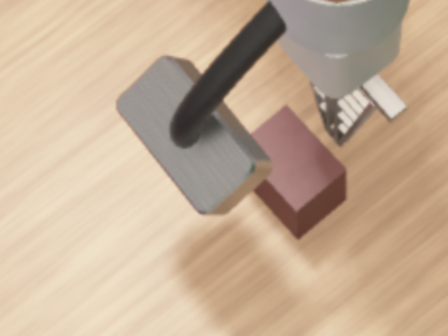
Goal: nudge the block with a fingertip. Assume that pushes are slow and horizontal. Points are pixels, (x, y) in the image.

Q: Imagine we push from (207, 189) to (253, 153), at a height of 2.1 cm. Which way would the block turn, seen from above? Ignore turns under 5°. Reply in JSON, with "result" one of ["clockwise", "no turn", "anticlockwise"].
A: {"result": "clockwise"}
